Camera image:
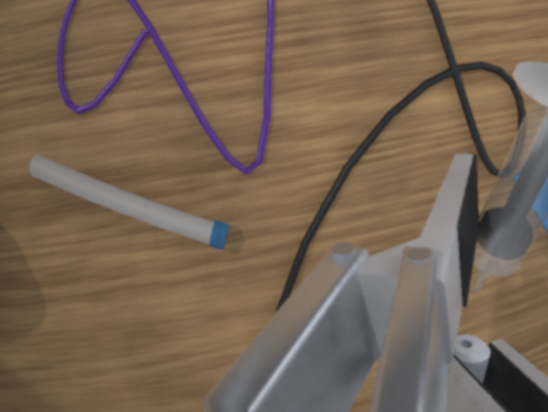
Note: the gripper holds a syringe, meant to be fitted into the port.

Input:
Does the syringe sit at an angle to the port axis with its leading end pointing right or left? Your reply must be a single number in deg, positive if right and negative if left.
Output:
-10

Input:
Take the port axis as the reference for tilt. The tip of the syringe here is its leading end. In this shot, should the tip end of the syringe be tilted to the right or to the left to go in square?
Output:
It should be tilted to the right.

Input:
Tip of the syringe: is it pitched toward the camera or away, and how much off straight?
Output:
Away, 17°

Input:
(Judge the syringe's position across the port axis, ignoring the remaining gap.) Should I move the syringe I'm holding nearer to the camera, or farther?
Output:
I should move it farther.

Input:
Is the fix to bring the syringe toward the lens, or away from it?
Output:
Away from the lens, 3 mm.

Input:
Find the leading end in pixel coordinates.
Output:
[475, 288]

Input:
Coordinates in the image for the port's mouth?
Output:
[465, 343]

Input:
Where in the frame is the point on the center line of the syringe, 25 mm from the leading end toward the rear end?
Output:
[502, 237]

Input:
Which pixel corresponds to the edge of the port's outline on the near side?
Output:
[465, 347]

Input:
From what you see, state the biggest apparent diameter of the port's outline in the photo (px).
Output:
13

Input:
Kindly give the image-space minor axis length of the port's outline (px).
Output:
8

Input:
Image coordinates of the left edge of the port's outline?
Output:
[459, 342]

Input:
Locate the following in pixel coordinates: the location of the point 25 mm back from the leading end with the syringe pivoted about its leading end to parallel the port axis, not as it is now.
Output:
[490, 221]

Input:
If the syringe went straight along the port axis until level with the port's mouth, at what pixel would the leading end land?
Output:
[462, 348]
